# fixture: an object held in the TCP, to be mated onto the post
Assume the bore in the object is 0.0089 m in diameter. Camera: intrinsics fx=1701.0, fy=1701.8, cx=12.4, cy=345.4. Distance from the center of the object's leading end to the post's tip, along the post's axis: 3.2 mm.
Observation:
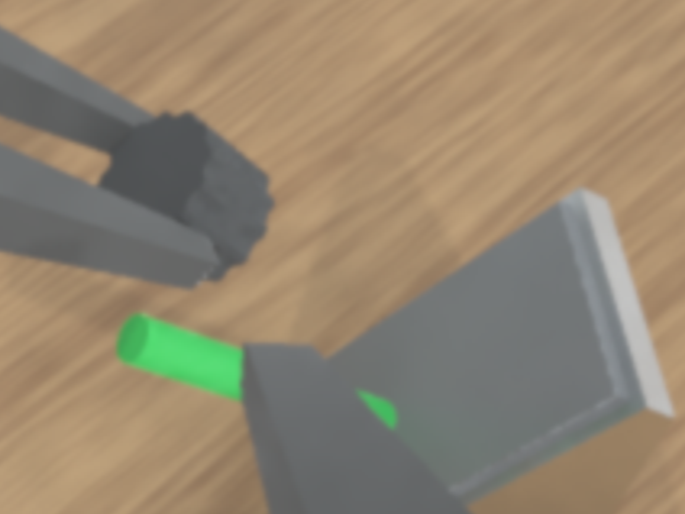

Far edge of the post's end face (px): (118, 332)
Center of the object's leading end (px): (215, 223)
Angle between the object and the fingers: 14°
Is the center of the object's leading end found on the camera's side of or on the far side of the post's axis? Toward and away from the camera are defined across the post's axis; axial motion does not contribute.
Camera's side
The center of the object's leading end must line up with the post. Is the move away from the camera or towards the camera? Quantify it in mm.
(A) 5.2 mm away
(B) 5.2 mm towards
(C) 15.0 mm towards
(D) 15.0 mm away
D
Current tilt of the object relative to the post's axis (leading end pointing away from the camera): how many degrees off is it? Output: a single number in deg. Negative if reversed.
8
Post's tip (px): (132, 338)
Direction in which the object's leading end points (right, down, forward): [0.66, 0.41, 0.63]
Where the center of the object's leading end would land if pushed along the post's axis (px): (230, 229)
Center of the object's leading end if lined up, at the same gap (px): (116, 333)
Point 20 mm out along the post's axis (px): (33, 304)
